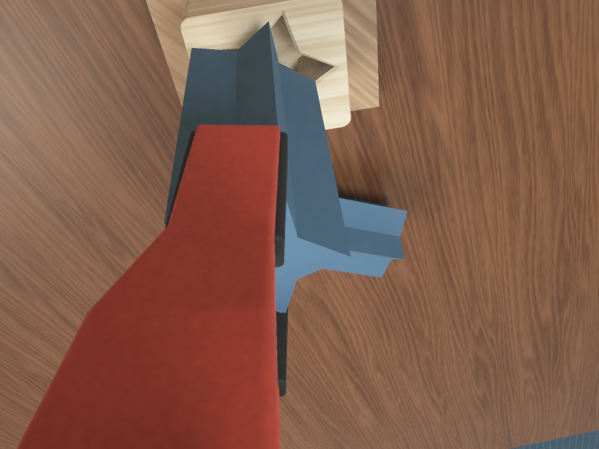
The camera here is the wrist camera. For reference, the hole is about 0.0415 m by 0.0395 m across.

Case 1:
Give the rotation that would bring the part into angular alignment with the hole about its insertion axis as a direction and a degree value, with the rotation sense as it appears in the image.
anticlockwise 8 deg

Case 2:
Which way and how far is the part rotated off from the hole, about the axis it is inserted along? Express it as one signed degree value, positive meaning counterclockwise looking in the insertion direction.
-8°

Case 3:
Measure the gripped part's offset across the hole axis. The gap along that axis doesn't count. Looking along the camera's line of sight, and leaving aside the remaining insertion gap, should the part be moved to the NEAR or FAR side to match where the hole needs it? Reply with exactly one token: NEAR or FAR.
FAR

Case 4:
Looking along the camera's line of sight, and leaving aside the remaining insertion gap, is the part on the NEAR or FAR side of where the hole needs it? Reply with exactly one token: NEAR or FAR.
NEAR

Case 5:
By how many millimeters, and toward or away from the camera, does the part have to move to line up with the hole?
3.6 mm away from the camera.

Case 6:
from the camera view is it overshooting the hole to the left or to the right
to the left
